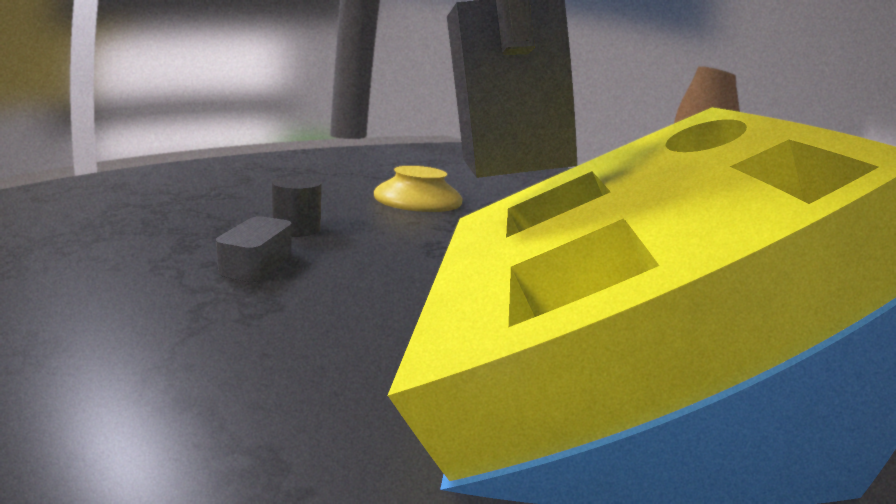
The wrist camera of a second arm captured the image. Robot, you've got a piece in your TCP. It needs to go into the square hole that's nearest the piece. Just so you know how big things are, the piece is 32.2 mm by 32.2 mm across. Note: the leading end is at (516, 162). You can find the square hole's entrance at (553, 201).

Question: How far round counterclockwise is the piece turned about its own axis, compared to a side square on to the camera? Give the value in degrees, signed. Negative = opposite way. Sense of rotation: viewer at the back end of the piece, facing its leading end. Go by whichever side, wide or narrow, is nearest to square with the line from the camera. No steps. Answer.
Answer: 13
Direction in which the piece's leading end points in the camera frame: [0.12, 0.92, 0.38]
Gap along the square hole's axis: 0.0182 m
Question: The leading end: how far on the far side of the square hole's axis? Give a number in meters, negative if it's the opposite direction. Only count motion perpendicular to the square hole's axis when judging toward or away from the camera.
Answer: -0.0014
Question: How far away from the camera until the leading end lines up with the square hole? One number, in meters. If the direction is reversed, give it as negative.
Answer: 0.0014
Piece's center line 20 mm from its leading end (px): (511, 103)
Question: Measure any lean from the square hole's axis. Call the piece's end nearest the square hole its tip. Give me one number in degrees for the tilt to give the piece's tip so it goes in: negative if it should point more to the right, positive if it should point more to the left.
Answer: -21°
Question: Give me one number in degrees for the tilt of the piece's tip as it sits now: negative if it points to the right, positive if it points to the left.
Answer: +21°
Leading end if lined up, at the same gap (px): (532, 154)
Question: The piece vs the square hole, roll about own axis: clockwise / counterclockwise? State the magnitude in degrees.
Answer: 13 degrees counterclockwise
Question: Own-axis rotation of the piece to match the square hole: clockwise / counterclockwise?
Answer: Clockwise
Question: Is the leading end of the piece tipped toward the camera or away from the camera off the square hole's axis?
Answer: Away
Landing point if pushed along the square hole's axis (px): (538, 209)
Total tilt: 21 degrees
